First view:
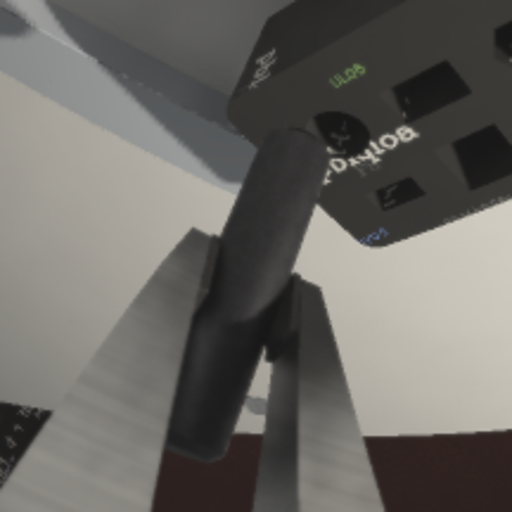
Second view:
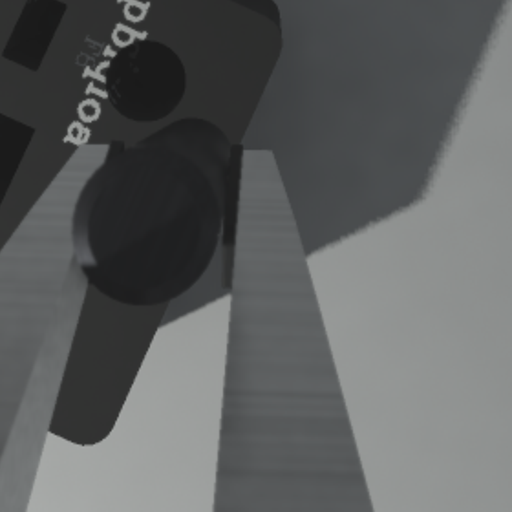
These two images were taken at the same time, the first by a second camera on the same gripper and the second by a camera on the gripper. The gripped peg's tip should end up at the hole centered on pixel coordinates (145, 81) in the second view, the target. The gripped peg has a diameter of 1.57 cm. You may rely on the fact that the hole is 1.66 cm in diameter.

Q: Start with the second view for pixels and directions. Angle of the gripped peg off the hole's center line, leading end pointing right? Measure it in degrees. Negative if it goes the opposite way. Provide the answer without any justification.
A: -1

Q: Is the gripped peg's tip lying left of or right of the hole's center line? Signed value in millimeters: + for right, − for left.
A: 11.2

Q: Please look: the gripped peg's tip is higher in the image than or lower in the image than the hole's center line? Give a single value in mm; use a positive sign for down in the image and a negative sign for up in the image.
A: 10.7

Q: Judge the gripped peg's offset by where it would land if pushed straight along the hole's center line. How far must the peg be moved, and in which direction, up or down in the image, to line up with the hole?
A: 10.7 mm up

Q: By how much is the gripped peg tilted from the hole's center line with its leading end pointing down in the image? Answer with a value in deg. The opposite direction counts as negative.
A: 11

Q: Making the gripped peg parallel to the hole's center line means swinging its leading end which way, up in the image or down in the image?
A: Up
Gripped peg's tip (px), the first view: [299, 144]
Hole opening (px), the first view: [337, 135]
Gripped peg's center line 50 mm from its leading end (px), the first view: [216, 353]
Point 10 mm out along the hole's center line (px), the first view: [330, 163]
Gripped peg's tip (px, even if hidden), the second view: [191, 162]
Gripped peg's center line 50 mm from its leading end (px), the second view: [163, 200]
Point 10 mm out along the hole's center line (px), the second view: [138, 91]
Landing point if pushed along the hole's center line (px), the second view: [199, 133]
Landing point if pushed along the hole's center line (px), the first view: [316, 89]

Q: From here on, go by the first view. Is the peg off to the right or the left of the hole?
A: It's off to the left.
